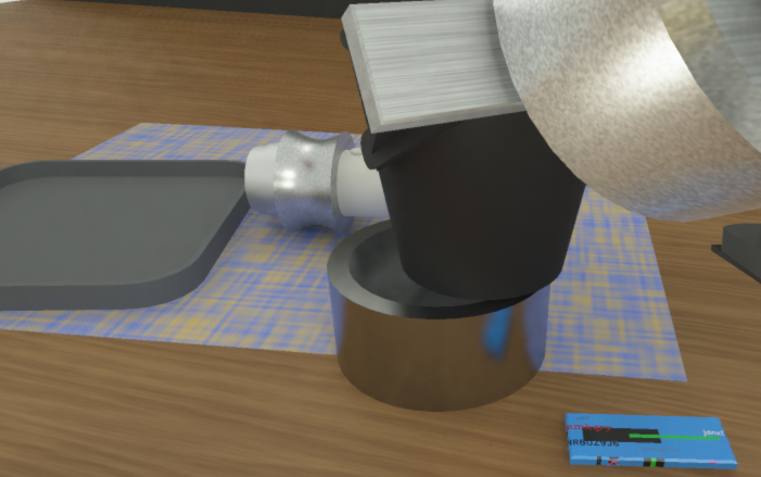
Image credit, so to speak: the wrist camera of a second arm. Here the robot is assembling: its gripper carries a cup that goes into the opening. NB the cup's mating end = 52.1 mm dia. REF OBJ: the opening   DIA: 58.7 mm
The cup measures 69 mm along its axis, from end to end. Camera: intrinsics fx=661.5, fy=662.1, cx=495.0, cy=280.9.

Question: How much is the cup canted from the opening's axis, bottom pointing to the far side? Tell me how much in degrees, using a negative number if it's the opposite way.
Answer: 0
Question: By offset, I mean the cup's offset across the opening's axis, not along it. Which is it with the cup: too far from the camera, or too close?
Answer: Too close to the camera, 1.5 mm.
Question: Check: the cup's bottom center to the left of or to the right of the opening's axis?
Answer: right
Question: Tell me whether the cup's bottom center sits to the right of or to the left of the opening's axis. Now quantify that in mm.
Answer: 13.4 mm right
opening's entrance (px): (440, 258)
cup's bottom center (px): (482, 257)
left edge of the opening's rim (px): (349, 258)
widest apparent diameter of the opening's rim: 183 px
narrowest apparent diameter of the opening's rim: 85 px
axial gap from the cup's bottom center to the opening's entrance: 1.1 mm
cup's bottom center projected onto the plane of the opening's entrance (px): (482, 260)
